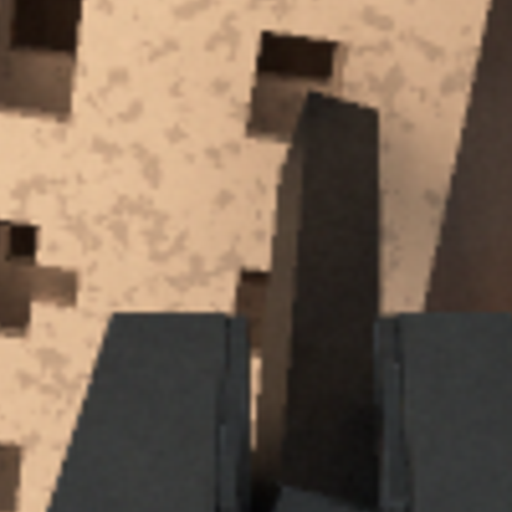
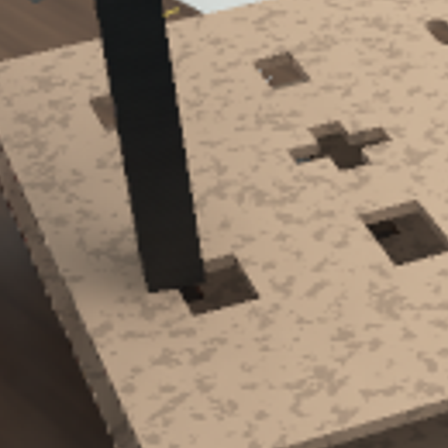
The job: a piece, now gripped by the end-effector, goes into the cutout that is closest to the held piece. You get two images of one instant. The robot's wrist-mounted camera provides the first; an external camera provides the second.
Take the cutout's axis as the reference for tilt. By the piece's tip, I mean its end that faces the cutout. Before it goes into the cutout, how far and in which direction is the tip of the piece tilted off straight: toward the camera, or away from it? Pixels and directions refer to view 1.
3° toward the camera

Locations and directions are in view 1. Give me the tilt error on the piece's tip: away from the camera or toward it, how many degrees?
Toward the camera, 3°

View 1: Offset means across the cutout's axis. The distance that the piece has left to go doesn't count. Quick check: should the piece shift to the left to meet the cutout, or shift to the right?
It should shift to the left.

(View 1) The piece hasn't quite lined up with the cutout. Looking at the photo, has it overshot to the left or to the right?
It has overshot to the right.

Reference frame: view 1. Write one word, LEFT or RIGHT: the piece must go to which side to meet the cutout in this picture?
LEFT

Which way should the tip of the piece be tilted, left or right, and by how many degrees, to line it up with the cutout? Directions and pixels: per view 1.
Left, 2 degrees

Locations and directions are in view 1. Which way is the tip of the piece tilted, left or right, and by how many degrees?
Right, 2 degrees

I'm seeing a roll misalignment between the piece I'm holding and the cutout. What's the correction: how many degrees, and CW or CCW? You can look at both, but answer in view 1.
8° CCW

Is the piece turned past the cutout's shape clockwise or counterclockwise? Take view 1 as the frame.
clockwise

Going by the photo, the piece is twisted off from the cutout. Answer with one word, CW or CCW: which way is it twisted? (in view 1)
CW

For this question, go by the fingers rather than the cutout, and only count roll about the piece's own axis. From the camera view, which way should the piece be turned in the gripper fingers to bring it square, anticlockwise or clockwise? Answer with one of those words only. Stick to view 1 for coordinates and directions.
anticlockwise

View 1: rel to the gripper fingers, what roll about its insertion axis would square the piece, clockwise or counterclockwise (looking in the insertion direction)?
counterclockwise

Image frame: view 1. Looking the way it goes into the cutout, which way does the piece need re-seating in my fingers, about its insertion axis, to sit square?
Counterclockwise

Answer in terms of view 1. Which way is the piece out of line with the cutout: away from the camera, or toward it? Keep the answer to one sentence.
It is out of line away from the camera.

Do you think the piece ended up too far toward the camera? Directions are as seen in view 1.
No

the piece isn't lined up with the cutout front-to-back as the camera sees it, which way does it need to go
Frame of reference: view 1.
forward, toward the camera
